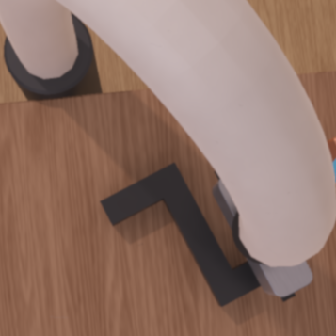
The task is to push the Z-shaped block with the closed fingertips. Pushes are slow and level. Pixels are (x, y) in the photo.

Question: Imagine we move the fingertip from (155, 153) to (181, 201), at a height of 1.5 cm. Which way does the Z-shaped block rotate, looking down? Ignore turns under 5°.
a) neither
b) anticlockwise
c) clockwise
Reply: a
